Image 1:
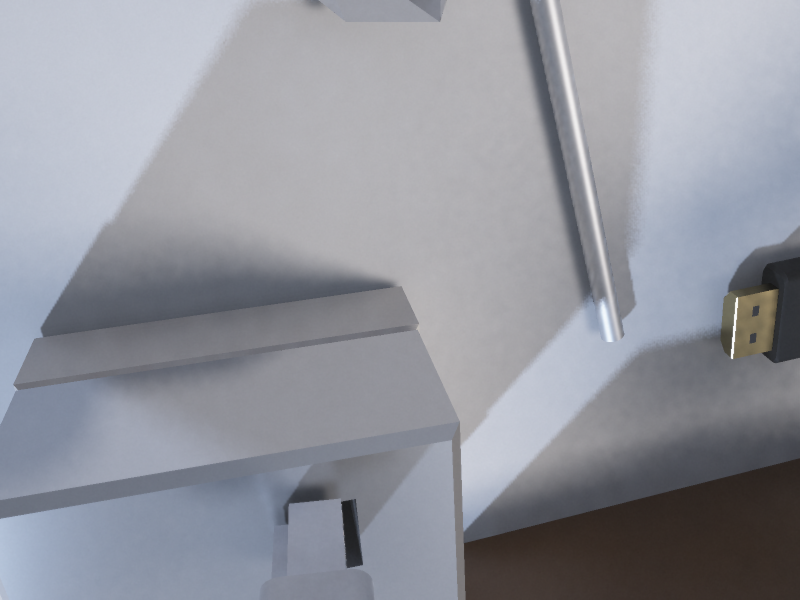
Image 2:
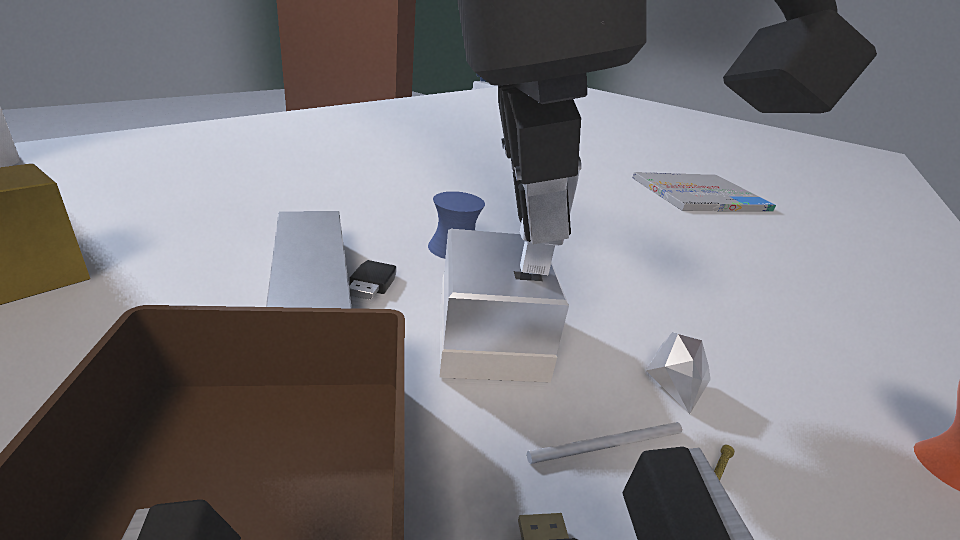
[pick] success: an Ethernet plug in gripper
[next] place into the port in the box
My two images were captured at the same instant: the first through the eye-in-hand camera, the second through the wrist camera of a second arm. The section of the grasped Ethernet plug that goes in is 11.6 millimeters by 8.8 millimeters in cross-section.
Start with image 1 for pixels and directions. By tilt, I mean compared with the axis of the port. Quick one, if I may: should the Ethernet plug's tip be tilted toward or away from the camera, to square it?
Toward
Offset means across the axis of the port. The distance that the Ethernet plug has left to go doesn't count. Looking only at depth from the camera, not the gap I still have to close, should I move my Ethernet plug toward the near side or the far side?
Toward the far side.
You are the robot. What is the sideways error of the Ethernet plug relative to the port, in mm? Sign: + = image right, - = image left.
-2.0 mm
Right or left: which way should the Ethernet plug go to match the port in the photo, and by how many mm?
Right, 2.0 mm
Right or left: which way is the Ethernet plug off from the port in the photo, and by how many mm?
Left, 2.0 mm
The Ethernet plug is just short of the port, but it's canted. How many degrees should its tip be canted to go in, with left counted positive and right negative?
+5°
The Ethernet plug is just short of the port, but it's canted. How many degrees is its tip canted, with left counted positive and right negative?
-5°
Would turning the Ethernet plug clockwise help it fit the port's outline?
No.
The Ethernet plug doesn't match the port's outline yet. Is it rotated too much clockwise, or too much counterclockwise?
It's rotated too much clockwise.
